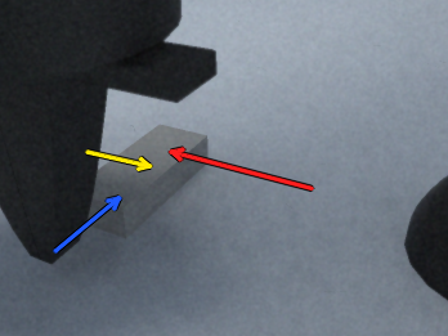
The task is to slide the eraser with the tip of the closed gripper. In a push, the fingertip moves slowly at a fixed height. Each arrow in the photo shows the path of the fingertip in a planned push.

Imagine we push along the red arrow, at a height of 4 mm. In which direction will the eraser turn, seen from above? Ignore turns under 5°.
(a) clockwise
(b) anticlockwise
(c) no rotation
b
